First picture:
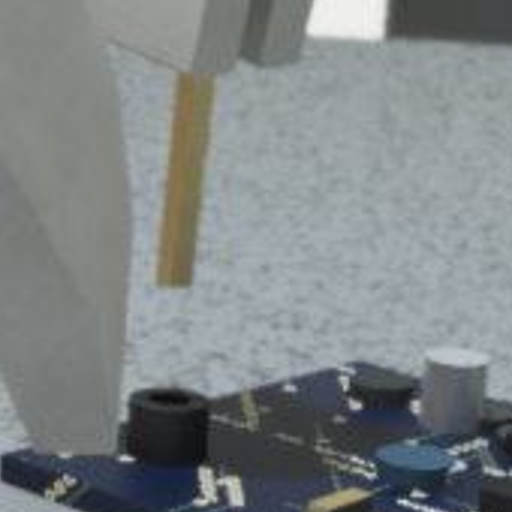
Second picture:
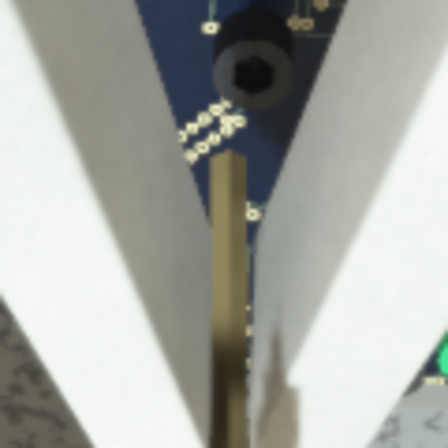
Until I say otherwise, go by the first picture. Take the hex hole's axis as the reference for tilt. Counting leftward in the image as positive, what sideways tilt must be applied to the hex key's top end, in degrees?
3°
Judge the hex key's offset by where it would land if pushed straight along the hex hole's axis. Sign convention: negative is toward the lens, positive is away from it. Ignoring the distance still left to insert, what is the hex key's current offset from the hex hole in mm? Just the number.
-2
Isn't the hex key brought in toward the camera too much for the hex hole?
Yes
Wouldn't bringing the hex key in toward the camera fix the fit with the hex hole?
No
